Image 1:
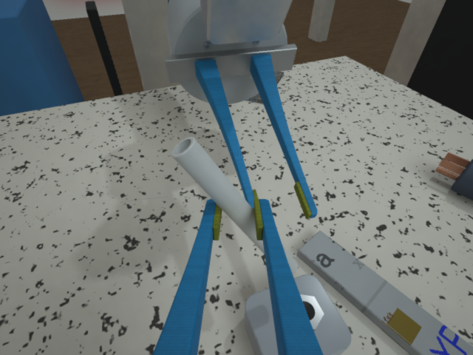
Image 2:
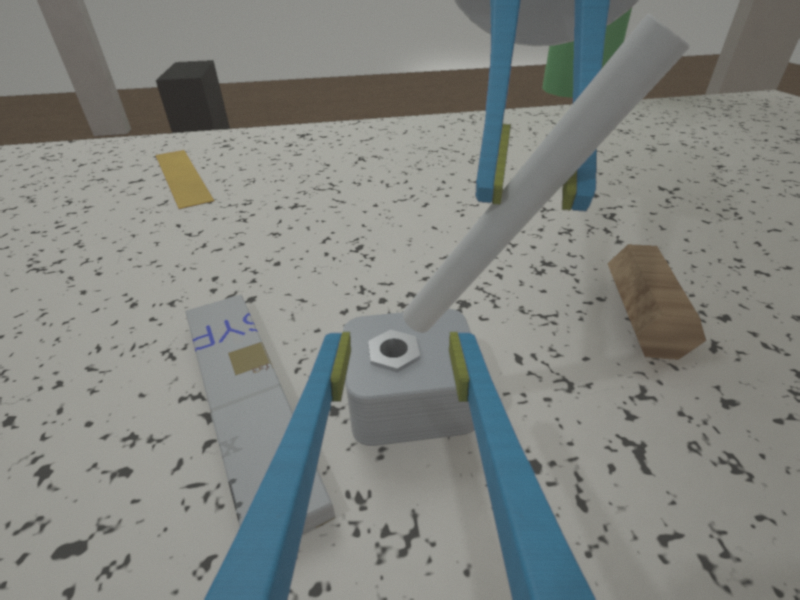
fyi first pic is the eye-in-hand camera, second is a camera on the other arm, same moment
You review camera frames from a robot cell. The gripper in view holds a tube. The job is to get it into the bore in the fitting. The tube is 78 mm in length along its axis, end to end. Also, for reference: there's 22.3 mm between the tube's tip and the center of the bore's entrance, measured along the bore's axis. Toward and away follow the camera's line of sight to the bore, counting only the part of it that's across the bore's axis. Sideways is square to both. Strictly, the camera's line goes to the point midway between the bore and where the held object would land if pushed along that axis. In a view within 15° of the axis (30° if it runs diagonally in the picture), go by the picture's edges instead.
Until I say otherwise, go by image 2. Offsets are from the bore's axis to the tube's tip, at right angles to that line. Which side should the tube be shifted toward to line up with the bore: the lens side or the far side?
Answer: the far side
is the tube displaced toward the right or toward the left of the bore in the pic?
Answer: toward the right
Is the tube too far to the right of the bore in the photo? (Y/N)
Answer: Y
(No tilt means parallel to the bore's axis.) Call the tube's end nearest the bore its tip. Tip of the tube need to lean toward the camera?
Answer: Yes
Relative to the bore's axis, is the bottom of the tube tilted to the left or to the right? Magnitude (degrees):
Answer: left, 30°
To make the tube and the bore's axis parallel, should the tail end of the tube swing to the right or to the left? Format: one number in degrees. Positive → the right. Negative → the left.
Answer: -30
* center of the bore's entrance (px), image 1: (305, 310)
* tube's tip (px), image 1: (289, 267)
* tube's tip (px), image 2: (416, 319)
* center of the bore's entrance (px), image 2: (393, 347)
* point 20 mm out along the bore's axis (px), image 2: (391, 297)
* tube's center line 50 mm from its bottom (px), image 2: (546, 170)
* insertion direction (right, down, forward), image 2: [0.02, 0.79, 0.61]
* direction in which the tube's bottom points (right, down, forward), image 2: [-0.48, 0.60, 0.64]
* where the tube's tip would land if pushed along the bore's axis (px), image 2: (416, 377)
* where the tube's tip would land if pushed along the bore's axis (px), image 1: (283, 288)
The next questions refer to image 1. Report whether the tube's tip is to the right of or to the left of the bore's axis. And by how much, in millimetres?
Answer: left, 13.5 mm
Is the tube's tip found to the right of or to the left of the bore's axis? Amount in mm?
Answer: left, 13.5 mm
